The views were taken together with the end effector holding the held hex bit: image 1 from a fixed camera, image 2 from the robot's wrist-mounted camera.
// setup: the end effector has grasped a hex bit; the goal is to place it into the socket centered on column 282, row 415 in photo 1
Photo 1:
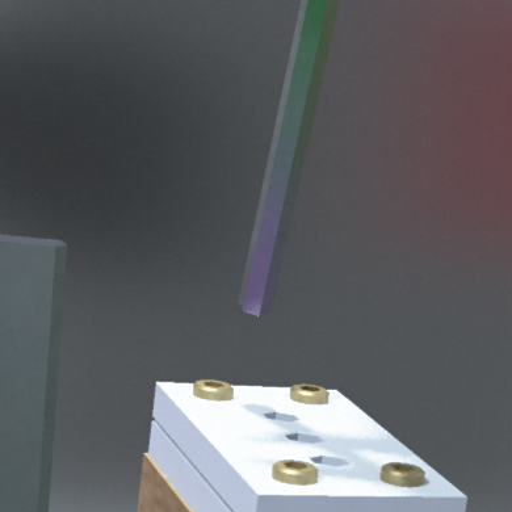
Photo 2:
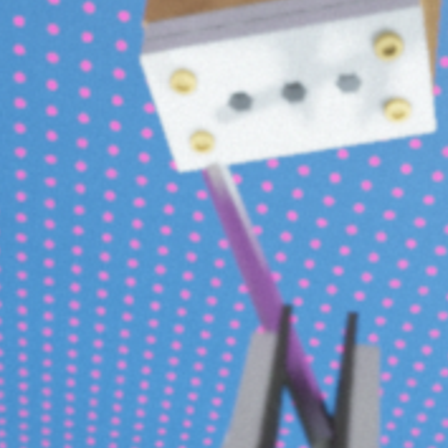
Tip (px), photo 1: (254, 308)
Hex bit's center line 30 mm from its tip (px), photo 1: (304, 74)
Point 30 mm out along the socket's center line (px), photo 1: (314, 166)
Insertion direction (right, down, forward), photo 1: [-0.16, 0.96, 0.21]
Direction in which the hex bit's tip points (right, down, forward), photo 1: [-0.28, 0.85, 0.45]
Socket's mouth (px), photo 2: (240, 101)
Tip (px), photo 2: (213, 169)
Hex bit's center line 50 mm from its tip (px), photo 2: (306, 397)
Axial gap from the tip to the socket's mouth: 12 mm
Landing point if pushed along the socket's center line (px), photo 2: (217, 123)
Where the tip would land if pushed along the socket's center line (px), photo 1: (242, 404)
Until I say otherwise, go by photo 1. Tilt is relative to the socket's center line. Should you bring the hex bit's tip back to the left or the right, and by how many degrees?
The right, 4.6°
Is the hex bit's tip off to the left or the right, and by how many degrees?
The left, 4.6°
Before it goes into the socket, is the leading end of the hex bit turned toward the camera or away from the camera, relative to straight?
away
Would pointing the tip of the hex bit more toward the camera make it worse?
No
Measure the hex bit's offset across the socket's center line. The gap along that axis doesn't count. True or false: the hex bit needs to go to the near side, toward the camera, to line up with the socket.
True
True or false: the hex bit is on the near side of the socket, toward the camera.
False
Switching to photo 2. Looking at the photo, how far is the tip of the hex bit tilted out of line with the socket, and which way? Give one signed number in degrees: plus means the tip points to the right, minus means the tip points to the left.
-16.0°
